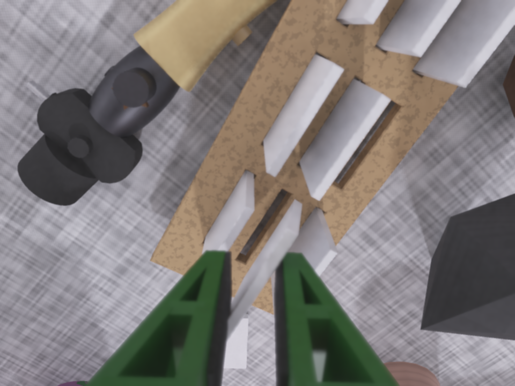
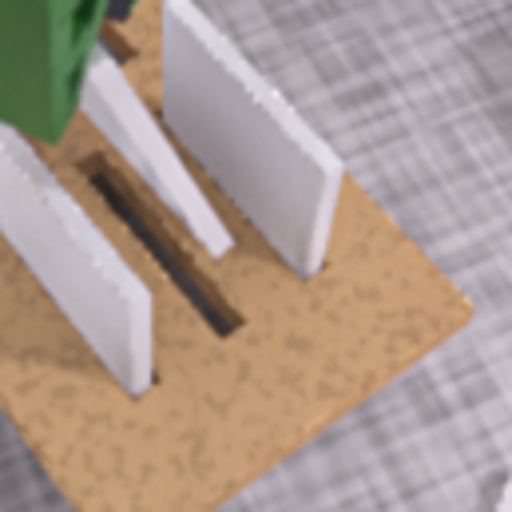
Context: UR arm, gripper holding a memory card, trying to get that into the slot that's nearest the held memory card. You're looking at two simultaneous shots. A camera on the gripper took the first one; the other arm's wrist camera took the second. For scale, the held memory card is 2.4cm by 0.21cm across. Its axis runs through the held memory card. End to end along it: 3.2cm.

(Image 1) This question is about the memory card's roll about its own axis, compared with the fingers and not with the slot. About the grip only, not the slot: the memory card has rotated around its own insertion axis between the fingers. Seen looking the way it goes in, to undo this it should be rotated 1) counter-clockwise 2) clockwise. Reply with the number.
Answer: 1

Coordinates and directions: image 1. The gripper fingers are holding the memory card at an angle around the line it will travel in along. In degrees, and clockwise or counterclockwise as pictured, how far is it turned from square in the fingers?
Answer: 30 degrees, clockwise

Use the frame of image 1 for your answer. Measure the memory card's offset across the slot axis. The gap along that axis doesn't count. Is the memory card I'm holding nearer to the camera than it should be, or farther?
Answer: It's nearer than it should be.

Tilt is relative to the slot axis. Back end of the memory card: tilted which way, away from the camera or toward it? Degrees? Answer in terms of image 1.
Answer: Toward the camera, 18°

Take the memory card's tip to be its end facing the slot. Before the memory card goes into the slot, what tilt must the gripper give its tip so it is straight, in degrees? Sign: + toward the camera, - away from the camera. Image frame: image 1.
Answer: +18°

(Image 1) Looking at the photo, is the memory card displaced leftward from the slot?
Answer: No

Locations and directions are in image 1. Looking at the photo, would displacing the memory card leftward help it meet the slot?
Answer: Yes

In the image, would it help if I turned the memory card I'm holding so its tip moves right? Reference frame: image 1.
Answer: No

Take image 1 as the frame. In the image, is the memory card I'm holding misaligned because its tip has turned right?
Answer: Yes
